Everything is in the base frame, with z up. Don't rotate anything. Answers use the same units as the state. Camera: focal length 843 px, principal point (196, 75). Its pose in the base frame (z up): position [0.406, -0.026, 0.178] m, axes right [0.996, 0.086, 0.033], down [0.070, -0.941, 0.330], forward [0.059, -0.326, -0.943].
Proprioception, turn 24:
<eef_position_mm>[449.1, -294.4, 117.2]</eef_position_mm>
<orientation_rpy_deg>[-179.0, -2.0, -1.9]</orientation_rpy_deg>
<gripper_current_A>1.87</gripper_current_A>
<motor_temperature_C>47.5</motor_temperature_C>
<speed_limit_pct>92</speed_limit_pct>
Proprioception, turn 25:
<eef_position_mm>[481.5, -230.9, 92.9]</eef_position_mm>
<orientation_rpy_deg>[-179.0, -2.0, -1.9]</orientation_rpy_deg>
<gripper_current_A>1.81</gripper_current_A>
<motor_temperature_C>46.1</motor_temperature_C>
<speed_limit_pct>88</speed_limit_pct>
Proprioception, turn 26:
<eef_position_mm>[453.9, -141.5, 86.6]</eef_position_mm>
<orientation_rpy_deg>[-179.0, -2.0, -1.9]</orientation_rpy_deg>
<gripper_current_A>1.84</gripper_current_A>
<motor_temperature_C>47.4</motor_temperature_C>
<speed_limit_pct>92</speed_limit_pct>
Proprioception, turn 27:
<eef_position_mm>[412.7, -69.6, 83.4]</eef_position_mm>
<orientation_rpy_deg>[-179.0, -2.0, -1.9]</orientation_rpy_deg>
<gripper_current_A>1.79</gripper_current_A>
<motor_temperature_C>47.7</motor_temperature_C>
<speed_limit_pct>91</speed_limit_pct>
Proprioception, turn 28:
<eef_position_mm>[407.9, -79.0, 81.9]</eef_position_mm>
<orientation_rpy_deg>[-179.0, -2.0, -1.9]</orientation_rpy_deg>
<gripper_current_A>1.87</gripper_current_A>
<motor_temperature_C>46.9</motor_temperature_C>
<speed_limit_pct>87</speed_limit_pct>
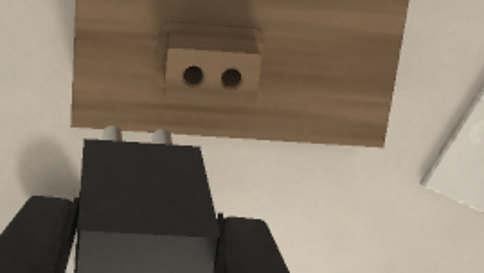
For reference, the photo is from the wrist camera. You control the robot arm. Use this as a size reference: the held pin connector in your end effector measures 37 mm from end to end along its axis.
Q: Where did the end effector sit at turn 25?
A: [481.5, -230.9, 92.9]
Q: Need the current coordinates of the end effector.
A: [407.9, -79.0, 81.9]
